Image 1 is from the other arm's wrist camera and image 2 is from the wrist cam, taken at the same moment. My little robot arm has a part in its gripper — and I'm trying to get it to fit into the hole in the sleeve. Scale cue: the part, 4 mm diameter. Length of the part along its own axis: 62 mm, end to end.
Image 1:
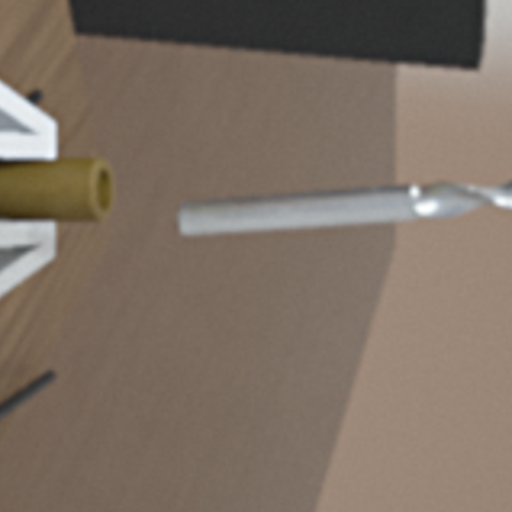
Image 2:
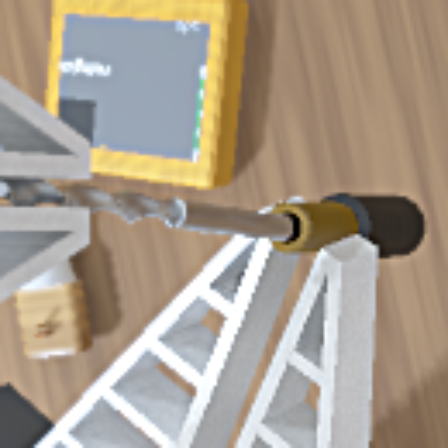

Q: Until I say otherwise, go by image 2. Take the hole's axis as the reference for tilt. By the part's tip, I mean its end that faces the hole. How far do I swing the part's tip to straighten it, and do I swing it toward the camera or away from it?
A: 3°, away from the camera
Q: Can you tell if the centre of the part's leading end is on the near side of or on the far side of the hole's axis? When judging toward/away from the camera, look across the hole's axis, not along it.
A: near side
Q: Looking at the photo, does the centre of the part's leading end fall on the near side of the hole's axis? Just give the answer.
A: yes
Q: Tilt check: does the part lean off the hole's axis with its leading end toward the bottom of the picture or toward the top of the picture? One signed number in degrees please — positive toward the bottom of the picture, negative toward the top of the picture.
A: 5
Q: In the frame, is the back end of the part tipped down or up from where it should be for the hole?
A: up
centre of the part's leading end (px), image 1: [179, 219]
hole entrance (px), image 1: [104, 189]
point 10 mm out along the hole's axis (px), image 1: [182, 189]
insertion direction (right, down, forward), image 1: [-0.91, 0.00, 0.42]
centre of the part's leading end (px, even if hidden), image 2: [282, 228]
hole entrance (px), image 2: [287, 227]
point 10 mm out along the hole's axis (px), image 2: [254, 227]
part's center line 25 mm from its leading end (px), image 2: [184, 214]
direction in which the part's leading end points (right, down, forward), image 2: [0.67, 0.09, 0.73]
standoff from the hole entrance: 0.0091 m
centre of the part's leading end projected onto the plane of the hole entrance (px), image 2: [311, 227]
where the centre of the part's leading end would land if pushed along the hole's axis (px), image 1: [110, 218]
